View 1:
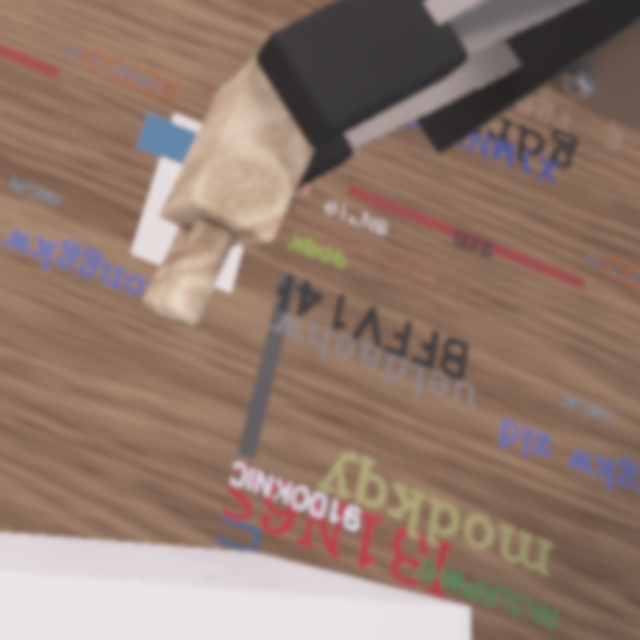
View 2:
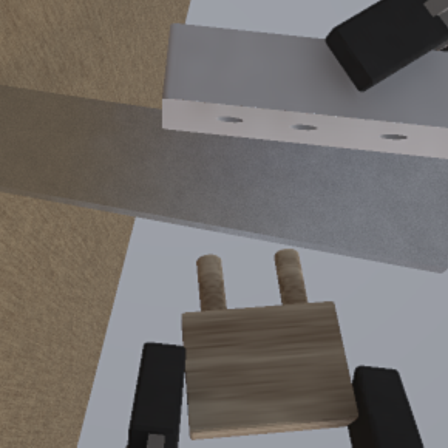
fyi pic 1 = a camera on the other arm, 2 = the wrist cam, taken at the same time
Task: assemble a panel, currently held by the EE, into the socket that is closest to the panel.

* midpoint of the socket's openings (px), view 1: [170, 553]
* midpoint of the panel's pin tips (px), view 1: [167, 314]
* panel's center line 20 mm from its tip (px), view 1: [233, 176]
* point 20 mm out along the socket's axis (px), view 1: [176, 382]
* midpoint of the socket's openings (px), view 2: [266, 123]
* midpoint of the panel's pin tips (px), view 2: [247, 255]
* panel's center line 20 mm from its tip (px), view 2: [261, 354]
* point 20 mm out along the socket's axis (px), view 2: [260, 214]
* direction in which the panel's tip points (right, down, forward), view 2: [-0.07, -0.81, 0.59]
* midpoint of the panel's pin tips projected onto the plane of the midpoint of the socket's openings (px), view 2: [256, 123]
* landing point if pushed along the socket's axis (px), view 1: [157, 551]
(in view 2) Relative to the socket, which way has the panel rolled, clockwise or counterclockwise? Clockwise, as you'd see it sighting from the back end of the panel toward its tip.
counterclockwise
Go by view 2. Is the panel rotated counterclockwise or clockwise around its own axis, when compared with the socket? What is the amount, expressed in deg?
counterclockwise, 2°
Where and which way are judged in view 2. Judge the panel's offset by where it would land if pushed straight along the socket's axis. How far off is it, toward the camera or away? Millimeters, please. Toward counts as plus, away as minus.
-1.1 mm
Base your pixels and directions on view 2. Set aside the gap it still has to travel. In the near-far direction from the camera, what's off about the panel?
It's too far from the camera.
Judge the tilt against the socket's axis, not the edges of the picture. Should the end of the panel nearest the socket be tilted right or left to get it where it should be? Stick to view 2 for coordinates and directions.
right
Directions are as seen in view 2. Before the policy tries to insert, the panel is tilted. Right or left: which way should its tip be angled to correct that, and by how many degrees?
Right, 12 degrees
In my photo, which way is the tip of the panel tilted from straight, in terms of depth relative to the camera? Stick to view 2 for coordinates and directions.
Away from the camera
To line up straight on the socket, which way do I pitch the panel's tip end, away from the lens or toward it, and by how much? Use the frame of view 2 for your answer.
Toward the lens, 21°
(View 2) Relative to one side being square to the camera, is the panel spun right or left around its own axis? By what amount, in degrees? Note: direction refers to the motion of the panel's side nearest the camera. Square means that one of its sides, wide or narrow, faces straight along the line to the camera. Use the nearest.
right, 7°
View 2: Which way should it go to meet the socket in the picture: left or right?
Right
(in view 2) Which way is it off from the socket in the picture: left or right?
Left
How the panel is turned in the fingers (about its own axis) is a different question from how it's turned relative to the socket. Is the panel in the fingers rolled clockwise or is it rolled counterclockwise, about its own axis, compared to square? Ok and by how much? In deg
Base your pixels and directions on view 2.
counterclockwise, 2°
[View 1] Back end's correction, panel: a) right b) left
b
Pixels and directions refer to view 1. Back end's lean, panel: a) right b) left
a
